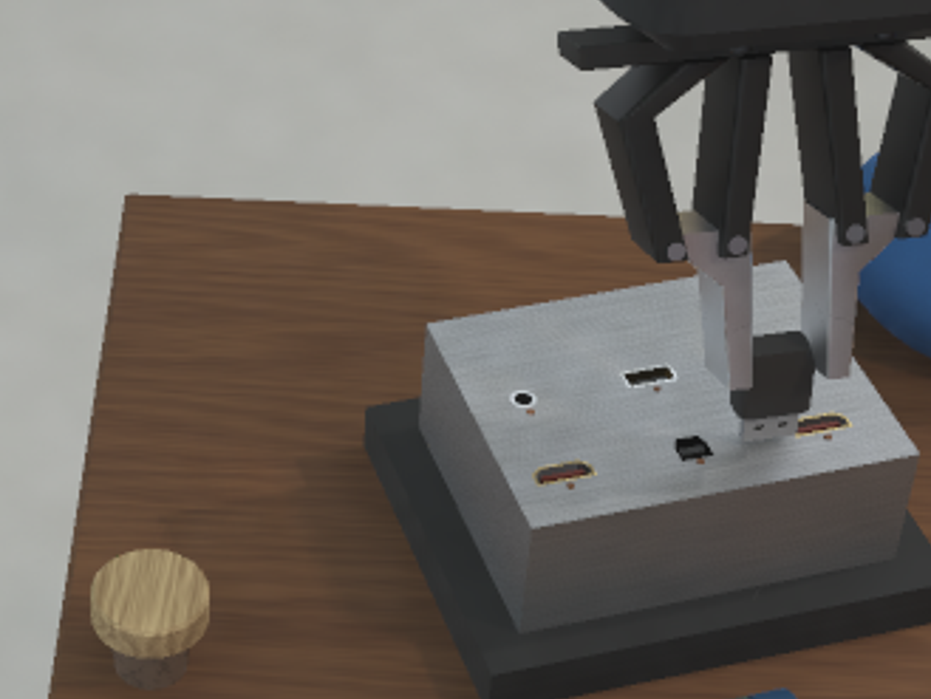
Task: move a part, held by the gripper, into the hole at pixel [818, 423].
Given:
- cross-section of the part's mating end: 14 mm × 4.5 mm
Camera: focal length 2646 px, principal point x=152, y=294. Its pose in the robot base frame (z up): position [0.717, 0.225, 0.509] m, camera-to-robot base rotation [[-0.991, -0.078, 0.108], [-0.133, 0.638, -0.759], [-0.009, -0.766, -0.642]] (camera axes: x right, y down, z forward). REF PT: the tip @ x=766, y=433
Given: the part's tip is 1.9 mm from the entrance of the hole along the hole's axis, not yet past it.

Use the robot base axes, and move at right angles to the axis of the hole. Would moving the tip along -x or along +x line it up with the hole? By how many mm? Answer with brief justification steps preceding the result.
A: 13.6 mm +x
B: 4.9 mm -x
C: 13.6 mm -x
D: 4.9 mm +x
Move right ≈ 12.1 mm, along [-0.98, 0.18, 0.00]
Move to the far side ≈ 9.6 mm, along [-0.18, -0.98, 0.00]
x: 12.1 × -0.98 + 9.6 × -0.18 = -13.6 mm
Answer: C
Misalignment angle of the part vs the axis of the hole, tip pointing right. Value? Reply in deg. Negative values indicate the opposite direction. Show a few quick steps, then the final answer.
Tip at x=766, y=433
20 mm back along its center line: x=773, y=371
If it were straight, that would be at x=777, y=374
The difference has a component of 4.9 px left
At about 4.17 px/mm, that's 4.9 / 4.17 = 1.2 mm
Its upper end leans asin(1.2 / 20) = 3° that way, so its tip points right
Answer: +3
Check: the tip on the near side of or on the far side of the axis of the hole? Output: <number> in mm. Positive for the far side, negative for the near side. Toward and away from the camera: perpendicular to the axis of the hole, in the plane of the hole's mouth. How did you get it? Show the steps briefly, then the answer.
Tip at x=766, y=433, hole at x=818, y=423
Gap along the axis ≈ 1.9 mm
Pushed straight in, it lands at x=765, y=439
Its miss has a component of 25.3 px to the near side
Scale that way ≈ 2.63 px/mm
Offset = 25.3 / 2.63 = 9.6 mm
Answer: -9.6
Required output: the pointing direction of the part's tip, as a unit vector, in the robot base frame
[-0.05, 0.05, -1.00]
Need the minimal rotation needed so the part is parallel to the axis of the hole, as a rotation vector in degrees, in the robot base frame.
[-3, -3, 0]
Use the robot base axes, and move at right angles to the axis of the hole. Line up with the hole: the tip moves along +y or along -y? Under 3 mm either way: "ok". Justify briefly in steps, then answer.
Move right ≈ 12.1 mm, along [-0.98, 0.18, 0.00]
Move to the far side ≈ 9.6 mm, along [-0.18, -0.98, 0.00]
y: 12.1 × 0.18 + 9.6 × -0.98 = -7.2 mm
Answer: -y
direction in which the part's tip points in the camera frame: [0.05, 0.80, 0.60]
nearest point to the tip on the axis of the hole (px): x=820, y=418
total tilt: 4°
